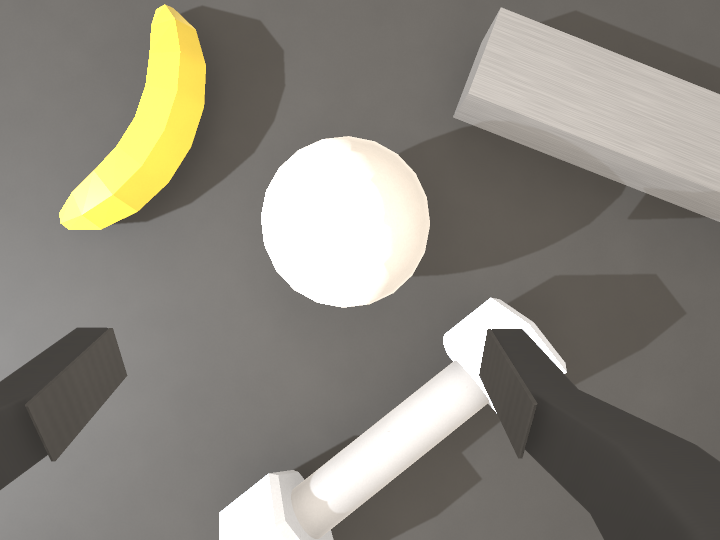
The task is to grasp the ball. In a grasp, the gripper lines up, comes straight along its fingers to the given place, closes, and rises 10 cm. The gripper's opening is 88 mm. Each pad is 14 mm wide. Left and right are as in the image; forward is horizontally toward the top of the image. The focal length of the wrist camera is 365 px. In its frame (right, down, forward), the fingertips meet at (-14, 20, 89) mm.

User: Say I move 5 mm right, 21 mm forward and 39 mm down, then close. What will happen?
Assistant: The fingers miss it, and close on air.

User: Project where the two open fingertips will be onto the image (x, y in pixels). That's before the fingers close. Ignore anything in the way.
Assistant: (205, 268) and (456, 270)

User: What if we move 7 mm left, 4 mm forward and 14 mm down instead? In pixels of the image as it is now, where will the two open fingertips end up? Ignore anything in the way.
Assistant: (128, 328) and (442, 329)

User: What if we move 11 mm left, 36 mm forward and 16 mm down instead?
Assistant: (120, 216) and (425, 219)

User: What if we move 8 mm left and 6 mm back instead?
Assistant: (87, 377) and (451, 377)

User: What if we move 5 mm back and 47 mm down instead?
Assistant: (200, 339) and (437, 339)
